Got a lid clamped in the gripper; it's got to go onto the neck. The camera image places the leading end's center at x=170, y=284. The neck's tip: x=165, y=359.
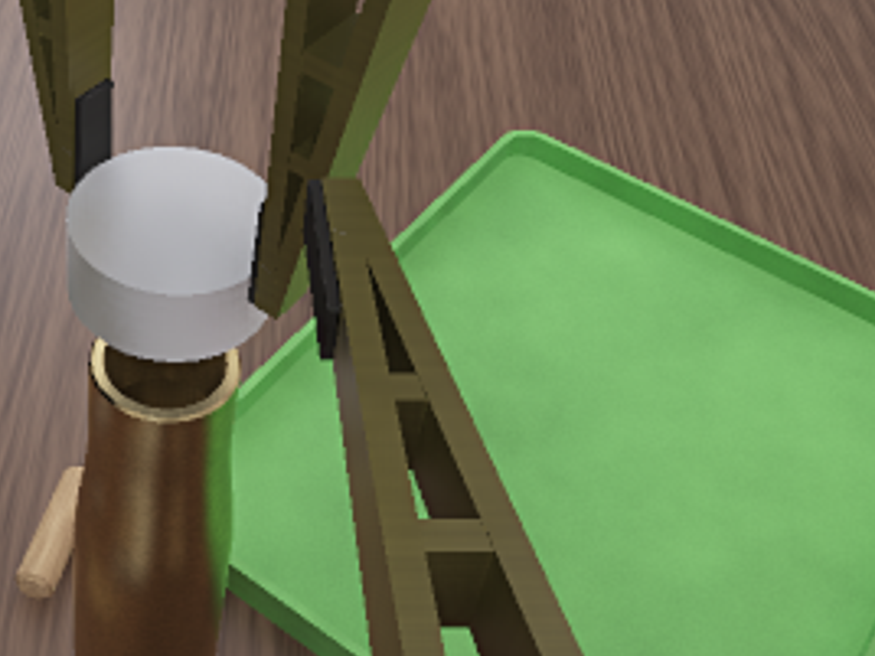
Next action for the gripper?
It's lined up and straight, so slide it straight on.
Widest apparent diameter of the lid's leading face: 206 px
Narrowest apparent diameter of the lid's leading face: 147 px
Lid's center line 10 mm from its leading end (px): x=173, y=233
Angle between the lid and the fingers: 0 deg
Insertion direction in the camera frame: [-0.04, 0.71, 0.70]
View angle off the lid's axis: 44 deg
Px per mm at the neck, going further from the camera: 5.0
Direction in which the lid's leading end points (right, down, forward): [-0.04, 0.71, 0.70]
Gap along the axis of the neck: 16.4 mm
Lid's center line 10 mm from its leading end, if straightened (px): x=173, y=233
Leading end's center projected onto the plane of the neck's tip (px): x=165, y=360
